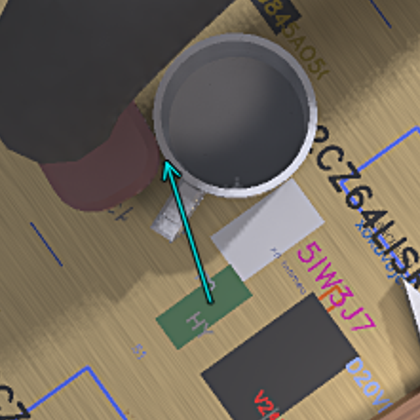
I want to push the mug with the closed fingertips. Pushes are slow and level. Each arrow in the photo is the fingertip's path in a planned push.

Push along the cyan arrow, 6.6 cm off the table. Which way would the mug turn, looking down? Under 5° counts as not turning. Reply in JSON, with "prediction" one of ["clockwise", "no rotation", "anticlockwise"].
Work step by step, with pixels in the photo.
The push goes from (210, 301) to (166, 162).
In the photo, it goes mostly up.
The center of mass is at (229, 131).
The push's line passes left of the center of mass.
Pushing up, left of the center of mass, turns it clockwise.
Answer: {"prediction": "clockwise"}
